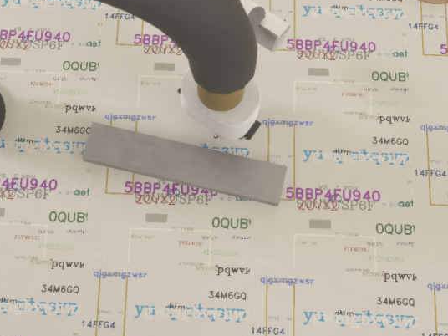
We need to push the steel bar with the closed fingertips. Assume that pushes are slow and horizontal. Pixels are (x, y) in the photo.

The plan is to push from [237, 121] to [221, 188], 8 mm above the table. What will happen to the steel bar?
It slides, and turns clockwise by about 25° (seen from above).
